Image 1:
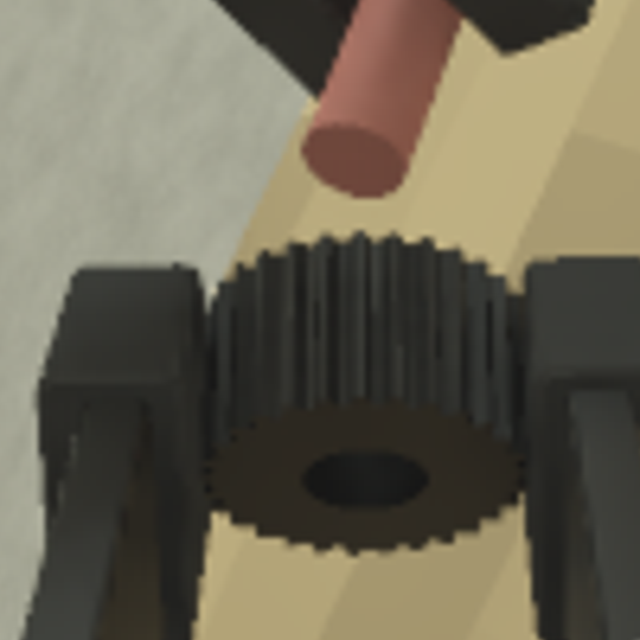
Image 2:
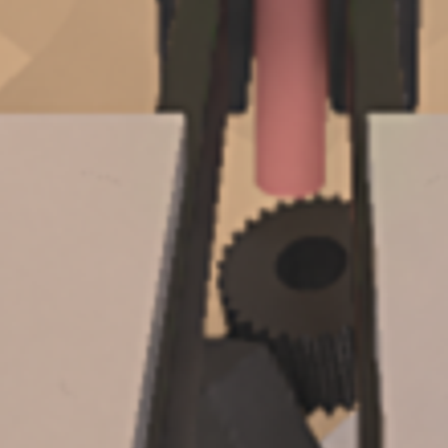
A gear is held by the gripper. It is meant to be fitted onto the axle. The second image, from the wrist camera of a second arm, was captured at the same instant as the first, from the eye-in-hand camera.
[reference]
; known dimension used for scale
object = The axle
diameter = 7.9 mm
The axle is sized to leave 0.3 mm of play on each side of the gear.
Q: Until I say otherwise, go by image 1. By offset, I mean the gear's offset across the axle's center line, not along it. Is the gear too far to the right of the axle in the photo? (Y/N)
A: Y
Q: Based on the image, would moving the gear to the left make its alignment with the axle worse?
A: No
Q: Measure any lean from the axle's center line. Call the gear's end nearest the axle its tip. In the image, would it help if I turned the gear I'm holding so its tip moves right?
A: Yes
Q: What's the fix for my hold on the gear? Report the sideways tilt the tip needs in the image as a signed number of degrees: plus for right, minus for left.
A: 17°
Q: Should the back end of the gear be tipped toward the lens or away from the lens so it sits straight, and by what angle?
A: Toward the lens, 3°
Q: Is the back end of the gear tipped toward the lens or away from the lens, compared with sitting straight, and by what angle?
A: Away from the lens, 3°
